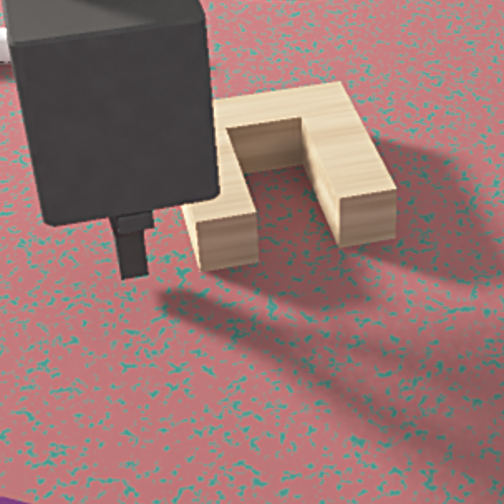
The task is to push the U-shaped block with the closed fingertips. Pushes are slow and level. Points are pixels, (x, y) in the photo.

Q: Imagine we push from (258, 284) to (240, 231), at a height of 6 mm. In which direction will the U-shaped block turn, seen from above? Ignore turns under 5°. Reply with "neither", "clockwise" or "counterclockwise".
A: clockwise
